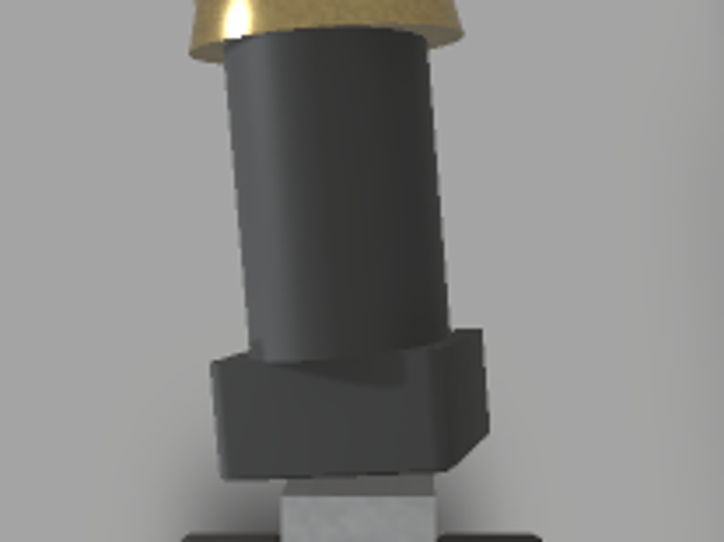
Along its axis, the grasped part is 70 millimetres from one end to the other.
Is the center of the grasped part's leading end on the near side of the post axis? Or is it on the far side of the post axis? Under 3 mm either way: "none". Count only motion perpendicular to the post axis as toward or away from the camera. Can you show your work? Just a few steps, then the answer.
Leading end at (362, 456), post at (360, 480)
Gap along the axis ≈ 1.8 mm
Pushed straight on, it lands at (362, 477)
Its miss has a component of 3.7 px to the far side
Scale that way ≈ 2.28 px/mm
Offset = 3.7 / 2.28 = 1.6 mm
Final answer: none
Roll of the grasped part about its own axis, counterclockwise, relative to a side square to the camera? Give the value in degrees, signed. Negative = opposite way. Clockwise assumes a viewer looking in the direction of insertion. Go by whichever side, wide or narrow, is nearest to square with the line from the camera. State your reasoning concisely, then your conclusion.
Across its leading end, its midline runs from (254, 461) to (474, 451)
Square to the camera, that would run from (248, 466) to (475, 446)
So it's rolled about 16° clockwise
Final answer: -16
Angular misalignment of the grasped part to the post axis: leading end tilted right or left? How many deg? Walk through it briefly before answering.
Leading end at (362, 456)
30 mm back along its center line: (332, 108)
If it were straight, that would be at (361, 107)
The difference has a component of 28.4 px left
At about 11.78 px/mm, that's 28.4 / 11.78 = 2.4 mm
Its tail end leans asin(2.4 / 30) = 5° that way, so its leading end points right
Final answer: right, 5 deg
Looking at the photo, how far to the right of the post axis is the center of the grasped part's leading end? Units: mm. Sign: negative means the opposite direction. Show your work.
Leading end at (362, 456), post at (360, 480)
Gap along the axis ≈ 1.8 mm
Pushed straight on, it lands at (362, 477)
Its miss has a component of 1.9 px right
Scale that way ≈ 11.62 px/mm
Offset = 1.9 / 11.62 = 0.2 mm
Final answer: 0.2
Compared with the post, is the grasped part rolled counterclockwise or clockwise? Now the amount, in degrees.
clockwise, 13 deg
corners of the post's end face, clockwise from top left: (292, 467), (432, 467), (435, 496), (280, 496)
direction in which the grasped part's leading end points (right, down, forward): [0.08, 0.99, 0.07]
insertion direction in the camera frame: [0.00, 1.00, 0.09]
